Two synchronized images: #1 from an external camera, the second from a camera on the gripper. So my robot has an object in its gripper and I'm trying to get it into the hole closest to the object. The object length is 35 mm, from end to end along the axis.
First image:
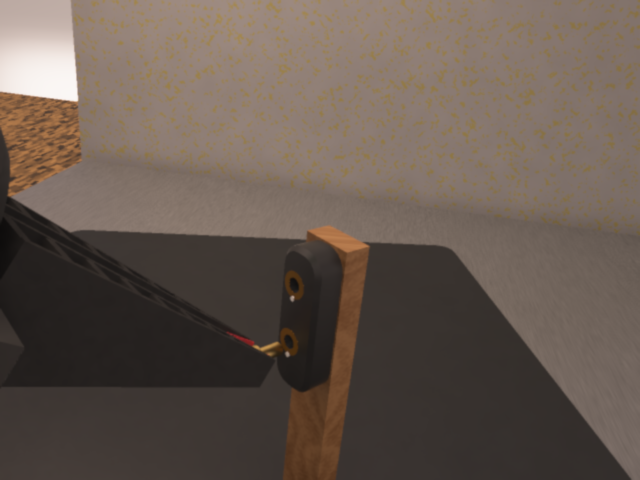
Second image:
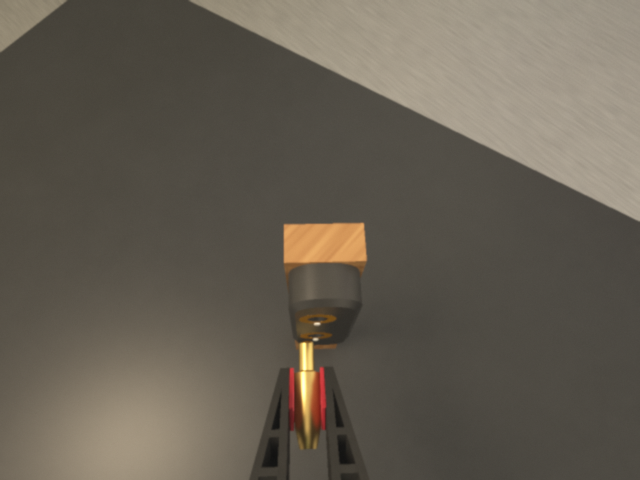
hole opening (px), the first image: (288, 341)
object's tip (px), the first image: (280, 347)
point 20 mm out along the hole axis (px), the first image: (246, 357)
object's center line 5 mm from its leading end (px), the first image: (270, 351)
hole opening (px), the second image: (316, 335)
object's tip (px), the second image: (306, 341)
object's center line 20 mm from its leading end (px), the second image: (307, 400)
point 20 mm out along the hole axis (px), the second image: (317, 395)
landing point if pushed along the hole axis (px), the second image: (306, 338)
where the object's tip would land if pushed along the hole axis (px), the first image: (282, 347)

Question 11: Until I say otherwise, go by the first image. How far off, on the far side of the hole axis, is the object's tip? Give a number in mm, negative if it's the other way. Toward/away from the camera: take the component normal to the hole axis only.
5.7
